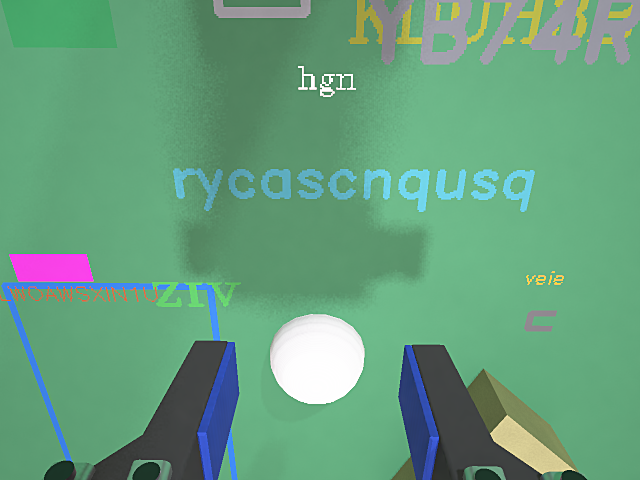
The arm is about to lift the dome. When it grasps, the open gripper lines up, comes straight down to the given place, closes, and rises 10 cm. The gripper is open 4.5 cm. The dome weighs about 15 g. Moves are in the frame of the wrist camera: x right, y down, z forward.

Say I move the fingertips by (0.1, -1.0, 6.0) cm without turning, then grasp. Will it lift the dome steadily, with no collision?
No.

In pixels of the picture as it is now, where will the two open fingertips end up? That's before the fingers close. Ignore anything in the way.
(268, 299) and (374, 301)

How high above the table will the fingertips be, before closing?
1.1 cm

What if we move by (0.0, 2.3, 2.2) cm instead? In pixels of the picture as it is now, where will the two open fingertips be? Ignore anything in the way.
(251, 418) and (387, 420)

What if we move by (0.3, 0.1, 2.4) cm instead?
(261, 347) and (396, 350)

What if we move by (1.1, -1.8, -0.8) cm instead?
(272, 308) and (448, 311)

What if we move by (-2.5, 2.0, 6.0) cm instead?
(208, 370) and (314, 372)

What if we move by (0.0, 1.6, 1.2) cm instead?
(245, 406) and (393, 409)

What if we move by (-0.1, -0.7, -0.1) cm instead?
(231, 343) and (396, 346)

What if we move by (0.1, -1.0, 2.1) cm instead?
(253, 317) and (391, 320)
